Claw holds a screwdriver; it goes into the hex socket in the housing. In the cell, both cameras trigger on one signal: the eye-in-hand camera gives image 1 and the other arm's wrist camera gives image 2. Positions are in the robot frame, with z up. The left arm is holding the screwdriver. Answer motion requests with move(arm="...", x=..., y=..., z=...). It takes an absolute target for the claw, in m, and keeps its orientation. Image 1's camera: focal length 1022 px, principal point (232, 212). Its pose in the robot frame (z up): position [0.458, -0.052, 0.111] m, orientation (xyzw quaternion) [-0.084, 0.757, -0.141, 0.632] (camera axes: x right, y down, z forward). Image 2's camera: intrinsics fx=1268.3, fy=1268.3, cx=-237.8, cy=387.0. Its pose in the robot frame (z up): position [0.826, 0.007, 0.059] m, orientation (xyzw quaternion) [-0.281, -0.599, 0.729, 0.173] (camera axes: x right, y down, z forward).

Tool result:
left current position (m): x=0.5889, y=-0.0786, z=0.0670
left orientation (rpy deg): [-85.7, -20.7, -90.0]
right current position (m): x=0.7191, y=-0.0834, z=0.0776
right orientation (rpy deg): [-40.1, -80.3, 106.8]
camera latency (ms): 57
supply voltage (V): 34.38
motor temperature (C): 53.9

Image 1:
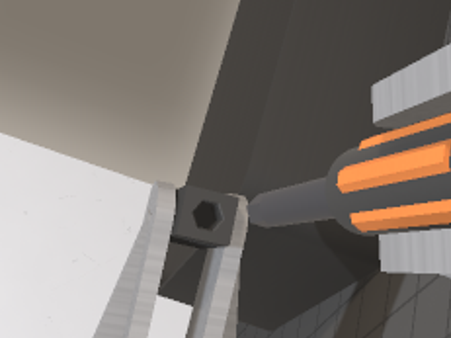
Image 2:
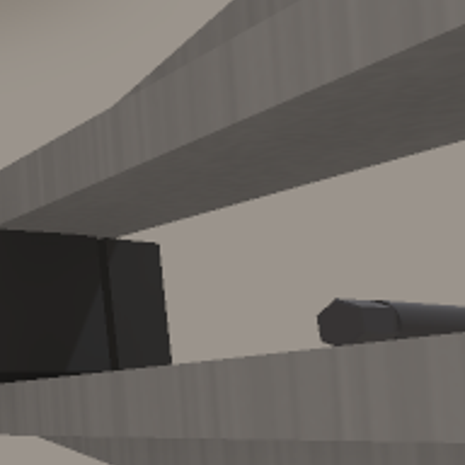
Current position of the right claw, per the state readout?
x=0.7191, y=-0.0834, z=0.0776
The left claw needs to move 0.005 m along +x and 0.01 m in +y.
move(arm="left", x=0.5939, y=-0.0686, z=0.0670)
